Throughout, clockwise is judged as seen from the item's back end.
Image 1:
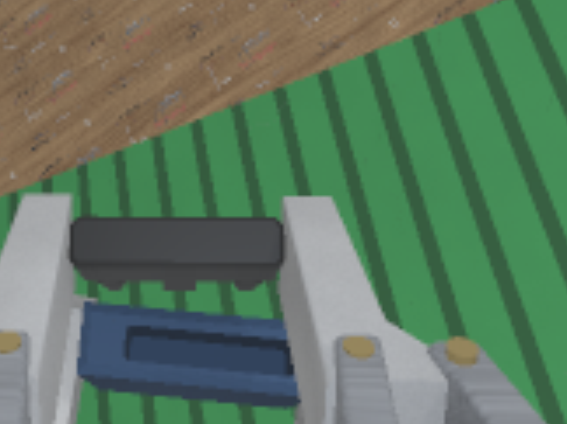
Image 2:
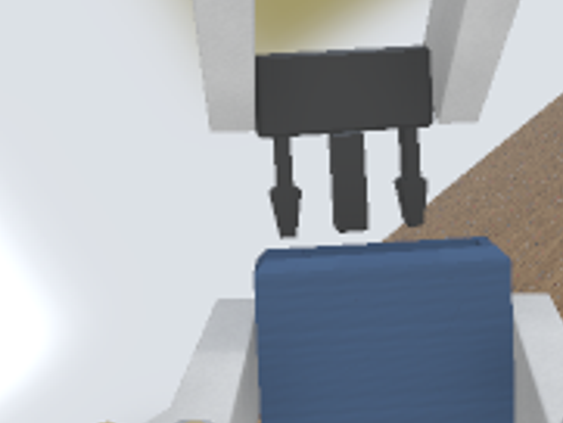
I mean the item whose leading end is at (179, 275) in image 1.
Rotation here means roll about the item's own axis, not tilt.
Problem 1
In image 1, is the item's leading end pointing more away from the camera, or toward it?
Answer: Away
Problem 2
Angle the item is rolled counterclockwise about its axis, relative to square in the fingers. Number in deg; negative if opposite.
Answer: 0.0
